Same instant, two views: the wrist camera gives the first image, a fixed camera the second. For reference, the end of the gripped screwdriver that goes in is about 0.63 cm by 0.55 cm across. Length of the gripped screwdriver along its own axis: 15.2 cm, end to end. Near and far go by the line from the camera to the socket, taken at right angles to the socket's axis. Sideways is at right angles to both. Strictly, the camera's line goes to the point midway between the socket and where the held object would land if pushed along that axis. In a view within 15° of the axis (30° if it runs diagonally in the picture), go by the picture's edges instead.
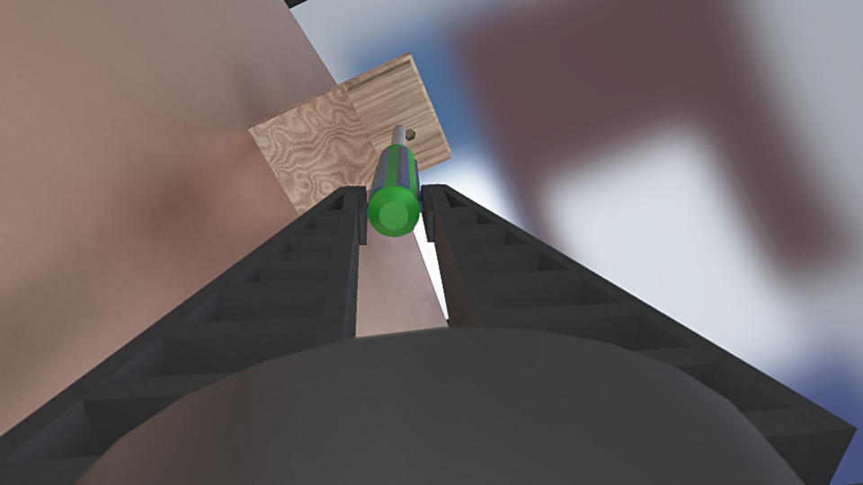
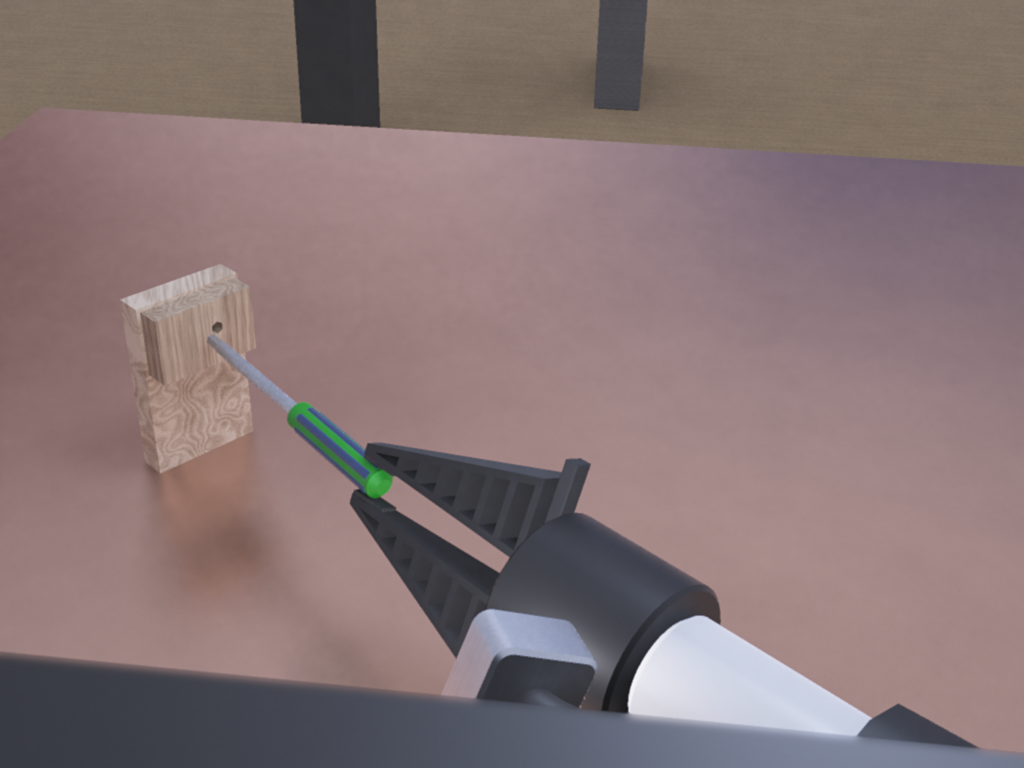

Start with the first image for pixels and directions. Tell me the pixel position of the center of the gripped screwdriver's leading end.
[399, 130]
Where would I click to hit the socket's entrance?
[409, 134]
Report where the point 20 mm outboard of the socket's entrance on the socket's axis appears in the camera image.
[411, 145]
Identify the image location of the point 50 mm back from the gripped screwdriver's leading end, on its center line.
[398, 146]
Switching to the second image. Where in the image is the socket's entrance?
[217, 327]
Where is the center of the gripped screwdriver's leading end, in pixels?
[211, 339]
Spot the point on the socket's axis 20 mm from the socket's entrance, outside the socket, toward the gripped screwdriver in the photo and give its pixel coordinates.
[241, 342]
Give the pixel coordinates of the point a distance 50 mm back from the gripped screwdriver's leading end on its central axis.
[261, 382]
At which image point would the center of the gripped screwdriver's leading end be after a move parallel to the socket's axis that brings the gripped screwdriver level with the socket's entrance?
[209, 337]
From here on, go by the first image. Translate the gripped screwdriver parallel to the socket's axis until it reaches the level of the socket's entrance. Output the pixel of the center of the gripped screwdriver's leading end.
[398, 129]
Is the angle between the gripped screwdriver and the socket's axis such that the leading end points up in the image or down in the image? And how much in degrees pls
Down, 6.3°
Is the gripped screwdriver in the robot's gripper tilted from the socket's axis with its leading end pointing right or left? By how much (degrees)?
Right, 2.8°
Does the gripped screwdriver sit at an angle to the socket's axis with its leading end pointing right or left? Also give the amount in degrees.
Right, 2.8°
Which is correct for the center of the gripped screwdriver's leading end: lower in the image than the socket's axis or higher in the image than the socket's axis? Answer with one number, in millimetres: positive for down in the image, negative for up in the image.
-3
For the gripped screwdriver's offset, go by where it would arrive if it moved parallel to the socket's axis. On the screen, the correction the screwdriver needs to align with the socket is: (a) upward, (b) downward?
(b) downward
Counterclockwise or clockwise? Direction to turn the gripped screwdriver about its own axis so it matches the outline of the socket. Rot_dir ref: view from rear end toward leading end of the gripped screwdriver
Counterclockwise
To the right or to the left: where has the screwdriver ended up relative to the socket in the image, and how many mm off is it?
To the left, 5 mm
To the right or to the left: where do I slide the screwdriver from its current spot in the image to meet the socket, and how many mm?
To the right, 5 mm
